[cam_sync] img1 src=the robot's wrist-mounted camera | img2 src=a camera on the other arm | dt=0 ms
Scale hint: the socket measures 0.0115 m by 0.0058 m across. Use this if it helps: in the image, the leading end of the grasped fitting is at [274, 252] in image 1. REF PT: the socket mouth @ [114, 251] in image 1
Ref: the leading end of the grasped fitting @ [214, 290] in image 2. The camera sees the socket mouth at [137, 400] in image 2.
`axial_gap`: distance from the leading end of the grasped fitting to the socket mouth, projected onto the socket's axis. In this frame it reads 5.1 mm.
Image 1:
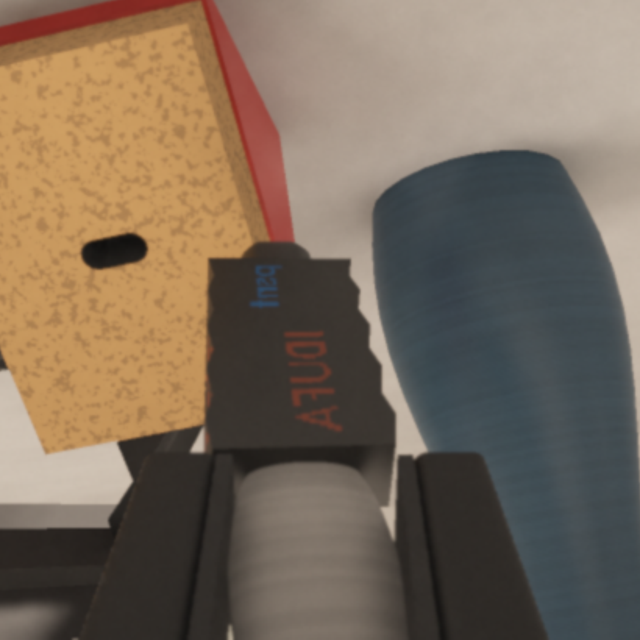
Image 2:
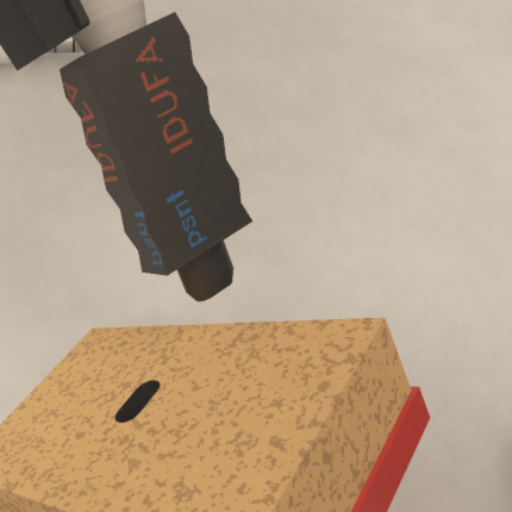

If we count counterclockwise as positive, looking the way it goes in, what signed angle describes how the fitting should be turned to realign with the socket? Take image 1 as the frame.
17.1°
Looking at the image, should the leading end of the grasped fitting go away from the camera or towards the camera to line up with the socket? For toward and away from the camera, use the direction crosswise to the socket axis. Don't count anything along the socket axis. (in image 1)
Away
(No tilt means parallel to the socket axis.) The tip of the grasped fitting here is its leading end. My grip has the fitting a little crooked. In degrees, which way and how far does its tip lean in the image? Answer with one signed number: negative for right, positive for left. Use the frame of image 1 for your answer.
6.0°
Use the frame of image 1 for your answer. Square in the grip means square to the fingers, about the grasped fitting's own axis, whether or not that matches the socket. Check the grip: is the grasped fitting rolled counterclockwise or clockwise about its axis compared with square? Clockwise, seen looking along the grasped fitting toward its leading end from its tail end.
Clockwise
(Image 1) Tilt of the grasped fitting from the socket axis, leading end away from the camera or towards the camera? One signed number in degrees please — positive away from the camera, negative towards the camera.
+2.2
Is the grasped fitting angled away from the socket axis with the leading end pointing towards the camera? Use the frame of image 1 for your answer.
No
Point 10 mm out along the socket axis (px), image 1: [99, 284]
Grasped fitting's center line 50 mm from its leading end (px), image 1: [304, 490]
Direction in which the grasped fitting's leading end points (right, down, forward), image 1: [-0.11, -0.33, 0.94]
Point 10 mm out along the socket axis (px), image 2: [111, 359]
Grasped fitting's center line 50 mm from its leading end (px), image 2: [112, 29]
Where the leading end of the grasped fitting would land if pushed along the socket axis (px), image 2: [224, 310]
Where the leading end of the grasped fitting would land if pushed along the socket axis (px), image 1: [276, 237]
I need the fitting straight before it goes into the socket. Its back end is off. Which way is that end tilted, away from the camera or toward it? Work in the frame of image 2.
Away from the camera.
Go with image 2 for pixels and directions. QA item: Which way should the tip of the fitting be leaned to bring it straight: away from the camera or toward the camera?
The tip should be leaned 3.2° away from the camera.
